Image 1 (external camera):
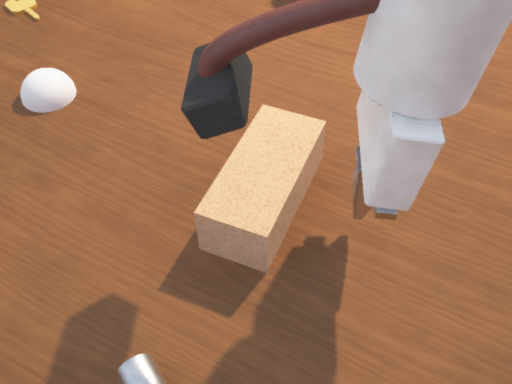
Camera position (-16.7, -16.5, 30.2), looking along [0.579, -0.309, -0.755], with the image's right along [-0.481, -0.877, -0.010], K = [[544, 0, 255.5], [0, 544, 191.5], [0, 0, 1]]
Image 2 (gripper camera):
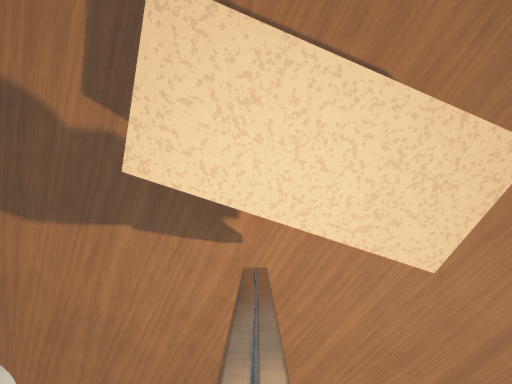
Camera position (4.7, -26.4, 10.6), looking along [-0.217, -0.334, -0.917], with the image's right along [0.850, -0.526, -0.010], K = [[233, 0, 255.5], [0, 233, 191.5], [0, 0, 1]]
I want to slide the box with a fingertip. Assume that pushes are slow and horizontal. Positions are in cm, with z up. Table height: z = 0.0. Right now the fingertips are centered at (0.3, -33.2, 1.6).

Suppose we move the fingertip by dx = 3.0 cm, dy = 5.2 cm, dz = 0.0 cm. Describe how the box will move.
It slides, and turns clockwise by about 20° (seen from above).

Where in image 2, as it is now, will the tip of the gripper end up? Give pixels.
(249, 150)
